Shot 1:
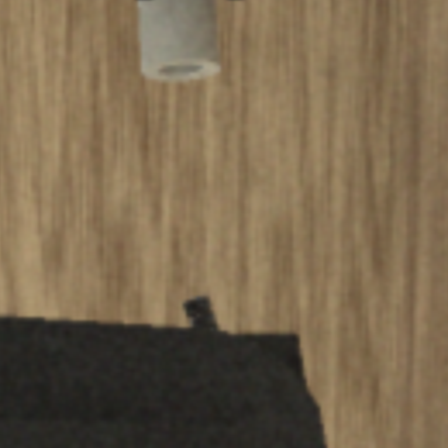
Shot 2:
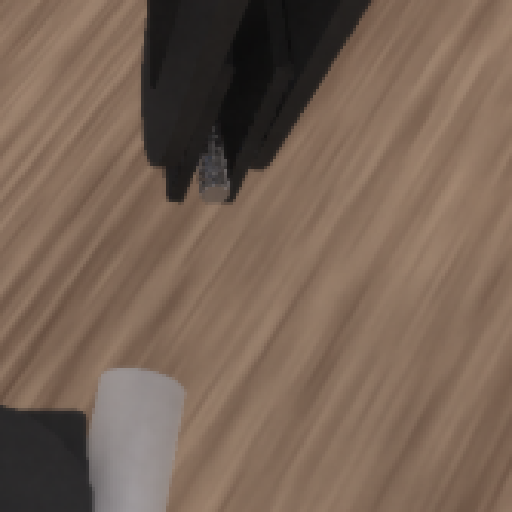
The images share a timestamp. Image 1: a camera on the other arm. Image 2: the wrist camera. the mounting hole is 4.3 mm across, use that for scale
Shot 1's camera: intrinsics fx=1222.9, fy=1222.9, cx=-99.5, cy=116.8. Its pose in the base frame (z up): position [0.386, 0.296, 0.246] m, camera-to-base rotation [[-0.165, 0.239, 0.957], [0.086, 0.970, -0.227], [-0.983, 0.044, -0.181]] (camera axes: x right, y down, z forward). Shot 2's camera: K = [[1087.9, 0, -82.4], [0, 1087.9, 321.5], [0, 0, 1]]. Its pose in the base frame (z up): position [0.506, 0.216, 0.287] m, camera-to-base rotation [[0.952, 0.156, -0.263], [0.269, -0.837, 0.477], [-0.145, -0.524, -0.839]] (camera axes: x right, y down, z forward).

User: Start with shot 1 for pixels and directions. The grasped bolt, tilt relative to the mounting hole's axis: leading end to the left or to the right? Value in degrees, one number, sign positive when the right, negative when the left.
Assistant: -14

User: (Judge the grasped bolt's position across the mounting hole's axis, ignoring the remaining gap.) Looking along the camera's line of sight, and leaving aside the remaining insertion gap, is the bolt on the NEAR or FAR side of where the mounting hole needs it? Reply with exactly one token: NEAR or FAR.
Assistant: FAR

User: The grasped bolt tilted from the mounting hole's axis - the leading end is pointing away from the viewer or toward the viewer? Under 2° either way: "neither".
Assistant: Away
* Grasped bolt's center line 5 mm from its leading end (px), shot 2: (210, 160)
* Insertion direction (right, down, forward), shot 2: [-0.26, 0.88, -0.40]
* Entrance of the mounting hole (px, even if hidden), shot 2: (142, 386)
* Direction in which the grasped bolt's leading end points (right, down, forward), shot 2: [-0.07, 0.80, -0.60]
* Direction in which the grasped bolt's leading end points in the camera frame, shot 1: [-0.21, -0.89, 0.41]
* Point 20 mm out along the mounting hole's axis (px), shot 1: (192, 264)
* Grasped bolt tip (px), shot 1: (195, 299)
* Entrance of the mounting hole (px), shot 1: (181, 70)
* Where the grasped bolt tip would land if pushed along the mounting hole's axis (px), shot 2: (179, 399)
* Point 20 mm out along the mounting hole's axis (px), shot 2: (176, 207)
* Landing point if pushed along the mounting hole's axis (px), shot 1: (182, 80)
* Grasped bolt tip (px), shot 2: (215, 195)

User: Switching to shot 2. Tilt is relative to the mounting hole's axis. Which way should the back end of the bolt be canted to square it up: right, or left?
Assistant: It should be canted right.

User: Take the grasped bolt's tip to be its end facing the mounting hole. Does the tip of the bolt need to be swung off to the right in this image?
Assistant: No.
